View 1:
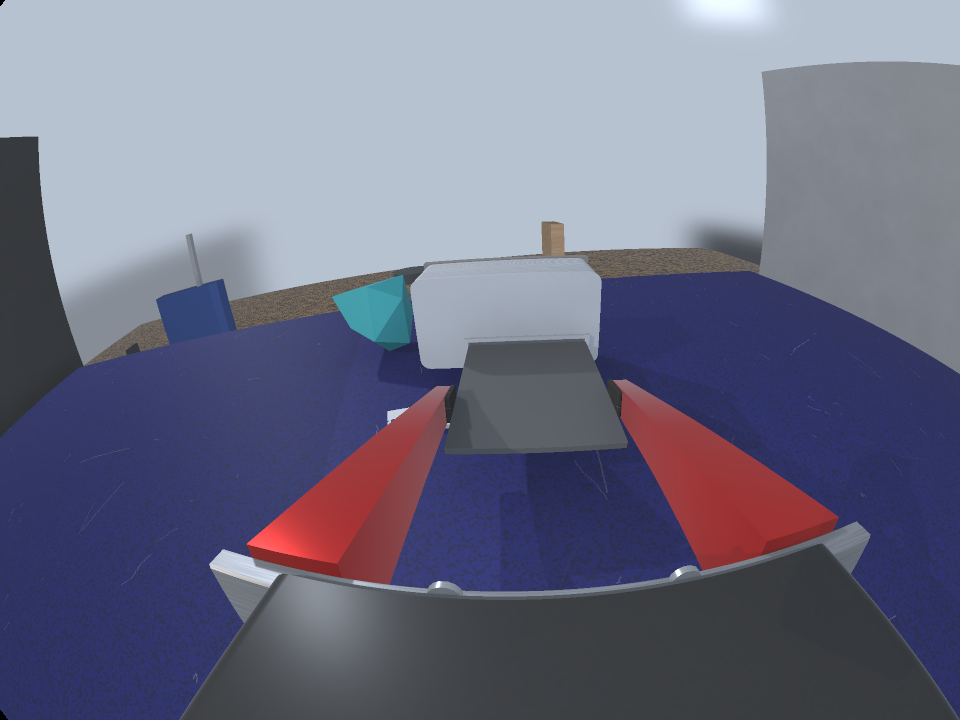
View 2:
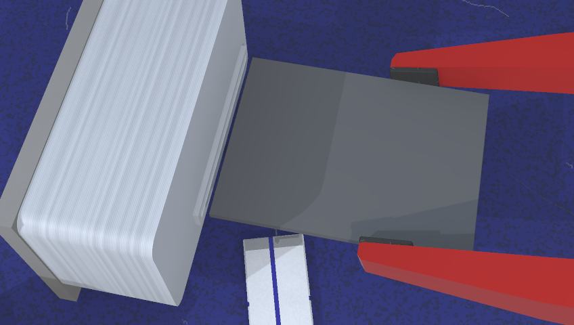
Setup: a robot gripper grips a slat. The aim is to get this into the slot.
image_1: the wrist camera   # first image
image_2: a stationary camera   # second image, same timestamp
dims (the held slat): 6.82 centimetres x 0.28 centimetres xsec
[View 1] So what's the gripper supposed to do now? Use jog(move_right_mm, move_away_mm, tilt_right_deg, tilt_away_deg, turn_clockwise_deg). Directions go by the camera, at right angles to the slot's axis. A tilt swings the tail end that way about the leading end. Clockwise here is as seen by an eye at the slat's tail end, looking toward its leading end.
jog(0.0, 0.0, 0, 0, 0)
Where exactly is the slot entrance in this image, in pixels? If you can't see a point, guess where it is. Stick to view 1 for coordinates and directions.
(527, 343)
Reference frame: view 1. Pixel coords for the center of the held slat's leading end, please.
(527, 345)
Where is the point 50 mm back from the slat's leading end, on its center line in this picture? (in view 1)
(531, 390)
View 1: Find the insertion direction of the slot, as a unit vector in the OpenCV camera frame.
[0.06, -0.44, 0.89]
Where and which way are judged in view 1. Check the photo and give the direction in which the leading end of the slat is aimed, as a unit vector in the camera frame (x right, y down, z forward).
[0.06, -0.44, 0.90]
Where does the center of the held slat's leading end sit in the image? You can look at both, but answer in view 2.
(231, 133)
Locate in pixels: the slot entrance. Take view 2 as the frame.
(224, 131)
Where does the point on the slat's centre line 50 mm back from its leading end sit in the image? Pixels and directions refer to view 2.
(364, 155)
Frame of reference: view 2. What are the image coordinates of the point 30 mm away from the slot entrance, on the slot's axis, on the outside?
(303, 145)
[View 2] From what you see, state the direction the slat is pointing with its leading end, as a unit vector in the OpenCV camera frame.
[-0.98, -0.17, 0.12]
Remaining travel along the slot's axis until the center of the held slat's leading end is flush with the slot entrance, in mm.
2.7 mm
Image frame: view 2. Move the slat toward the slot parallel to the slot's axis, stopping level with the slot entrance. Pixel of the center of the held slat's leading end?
(224, 131)
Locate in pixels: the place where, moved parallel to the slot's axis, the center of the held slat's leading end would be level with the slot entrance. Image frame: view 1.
(527, 343)
